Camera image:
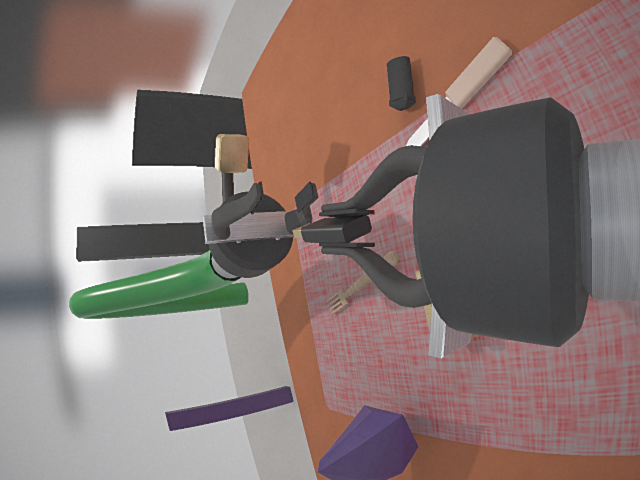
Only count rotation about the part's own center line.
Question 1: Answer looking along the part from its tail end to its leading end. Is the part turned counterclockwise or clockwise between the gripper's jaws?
Counterclockwise
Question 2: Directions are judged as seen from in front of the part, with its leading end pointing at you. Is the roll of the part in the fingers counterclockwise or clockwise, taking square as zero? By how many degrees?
20° clockwise
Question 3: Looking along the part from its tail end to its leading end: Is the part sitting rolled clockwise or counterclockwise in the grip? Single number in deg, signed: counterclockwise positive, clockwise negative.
20
